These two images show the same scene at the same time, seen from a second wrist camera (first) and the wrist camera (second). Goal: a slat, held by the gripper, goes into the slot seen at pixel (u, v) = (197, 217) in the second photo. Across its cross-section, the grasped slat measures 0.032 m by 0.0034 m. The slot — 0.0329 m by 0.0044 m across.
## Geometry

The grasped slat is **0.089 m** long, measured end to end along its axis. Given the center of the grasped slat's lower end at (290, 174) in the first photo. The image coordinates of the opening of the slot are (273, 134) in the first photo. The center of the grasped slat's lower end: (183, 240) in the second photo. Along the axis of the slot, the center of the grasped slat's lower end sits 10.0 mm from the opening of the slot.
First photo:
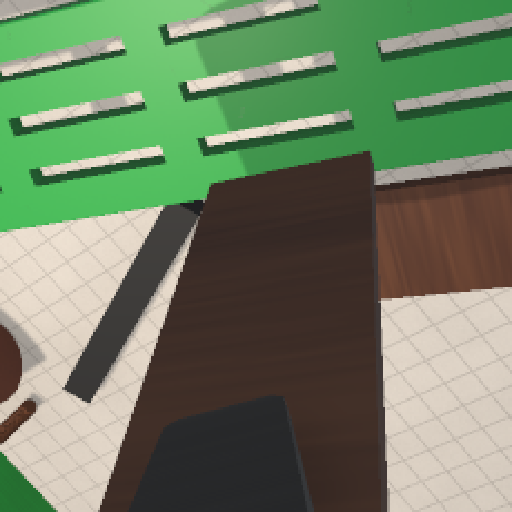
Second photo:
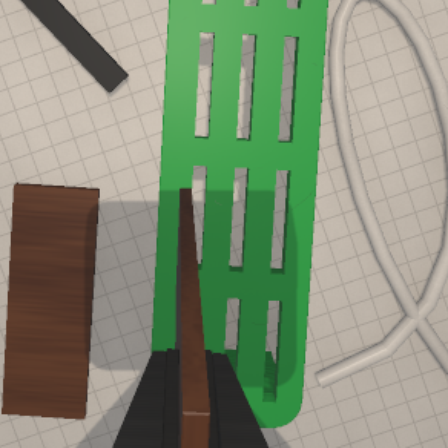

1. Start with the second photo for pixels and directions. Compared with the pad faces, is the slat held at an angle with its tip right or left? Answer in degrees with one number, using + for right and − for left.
0

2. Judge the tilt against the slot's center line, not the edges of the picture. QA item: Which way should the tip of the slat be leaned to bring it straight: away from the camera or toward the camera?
The tip should be leaned 3° away from the camera.

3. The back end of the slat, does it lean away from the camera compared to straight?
Yes

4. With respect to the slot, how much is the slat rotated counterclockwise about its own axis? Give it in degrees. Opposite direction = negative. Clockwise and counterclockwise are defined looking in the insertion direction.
1

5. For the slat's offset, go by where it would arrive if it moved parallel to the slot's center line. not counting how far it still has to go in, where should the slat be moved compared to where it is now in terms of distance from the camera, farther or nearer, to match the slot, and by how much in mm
nearer, 3 mm

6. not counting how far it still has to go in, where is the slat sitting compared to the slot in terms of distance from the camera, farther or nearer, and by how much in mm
farther, 3 mm

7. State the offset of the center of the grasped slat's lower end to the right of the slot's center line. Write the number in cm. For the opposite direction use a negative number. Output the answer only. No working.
-0.5

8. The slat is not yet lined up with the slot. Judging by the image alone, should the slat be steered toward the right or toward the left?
Toward the right

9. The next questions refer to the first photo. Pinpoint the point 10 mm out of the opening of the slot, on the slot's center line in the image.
(266, 158)

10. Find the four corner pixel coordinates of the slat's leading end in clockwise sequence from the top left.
(211, 182), (369, 150), (374, 165), (216, 197)

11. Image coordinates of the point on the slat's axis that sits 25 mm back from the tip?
(278, 252)

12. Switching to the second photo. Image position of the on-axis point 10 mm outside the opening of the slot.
(198, 228)

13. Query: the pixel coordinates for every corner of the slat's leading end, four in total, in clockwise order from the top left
(179, 187), (191, 187), (187, 292), (175, 292)

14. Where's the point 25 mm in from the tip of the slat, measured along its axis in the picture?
(184, 281)

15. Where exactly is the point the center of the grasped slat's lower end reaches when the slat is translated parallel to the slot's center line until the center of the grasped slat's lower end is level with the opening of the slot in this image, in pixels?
(183, 229)

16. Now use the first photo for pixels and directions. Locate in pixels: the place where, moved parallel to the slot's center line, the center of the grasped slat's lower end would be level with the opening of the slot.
(297, 149)

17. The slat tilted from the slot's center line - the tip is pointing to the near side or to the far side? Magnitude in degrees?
2° to the far side

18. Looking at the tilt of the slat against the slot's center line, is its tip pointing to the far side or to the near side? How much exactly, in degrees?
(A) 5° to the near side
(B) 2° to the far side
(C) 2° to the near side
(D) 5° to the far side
B

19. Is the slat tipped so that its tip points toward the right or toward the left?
Its tip points toward the left.

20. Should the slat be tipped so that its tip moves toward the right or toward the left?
Its tip should move toward the right.
